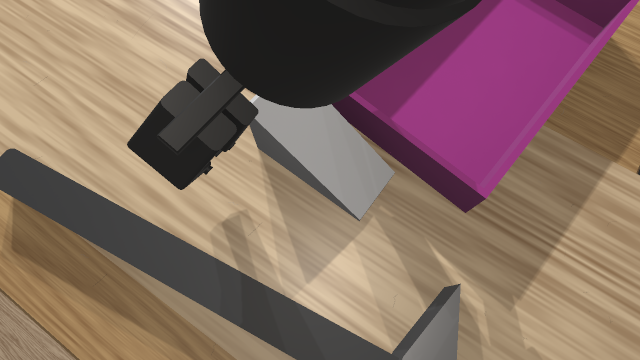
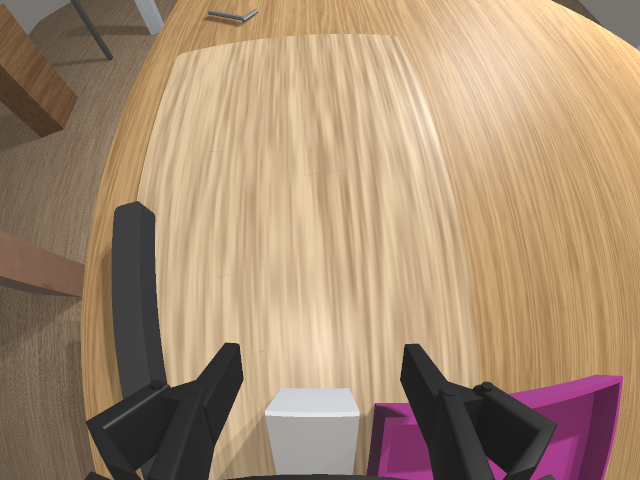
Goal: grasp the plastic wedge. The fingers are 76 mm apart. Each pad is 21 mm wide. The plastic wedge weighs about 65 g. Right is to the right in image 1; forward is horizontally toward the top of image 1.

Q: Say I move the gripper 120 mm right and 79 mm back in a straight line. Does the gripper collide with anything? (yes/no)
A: yes
